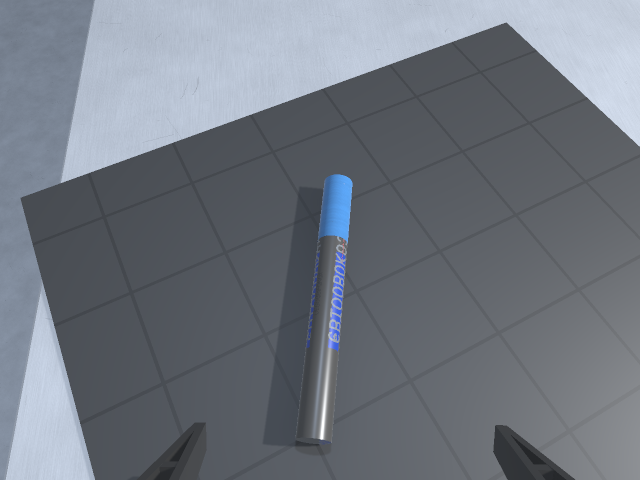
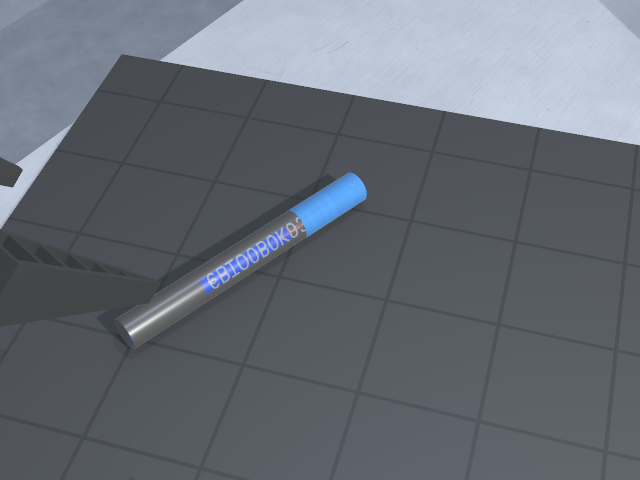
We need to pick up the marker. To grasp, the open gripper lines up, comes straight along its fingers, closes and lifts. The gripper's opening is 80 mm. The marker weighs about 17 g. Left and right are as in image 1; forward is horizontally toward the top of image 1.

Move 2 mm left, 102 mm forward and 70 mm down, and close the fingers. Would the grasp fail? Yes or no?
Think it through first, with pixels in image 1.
Open fingertips: [251, 241] and [410, 243]
Their height above the table: 24 mm
Way in: clear.
Between the pads: nothing. They close 6 mm short of it.
Answer: Yes

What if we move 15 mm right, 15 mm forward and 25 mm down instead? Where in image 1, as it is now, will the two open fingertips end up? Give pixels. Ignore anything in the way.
[271, 402] and [509, 404]
